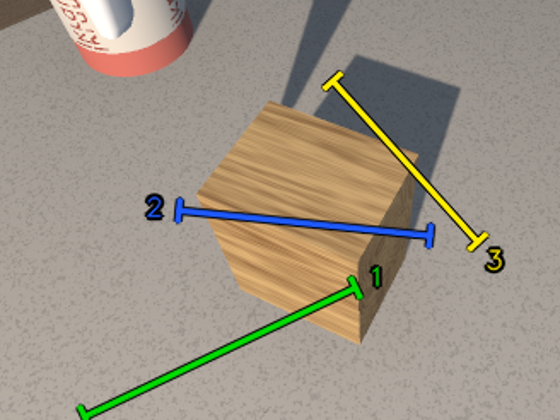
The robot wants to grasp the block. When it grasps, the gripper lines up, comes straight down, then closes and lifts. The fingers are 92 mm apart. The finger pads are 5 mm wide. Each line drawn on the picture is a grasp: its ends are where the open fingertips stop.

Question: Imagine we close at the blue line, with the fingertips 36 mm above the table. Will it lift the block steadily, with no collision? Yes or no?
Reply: Yes
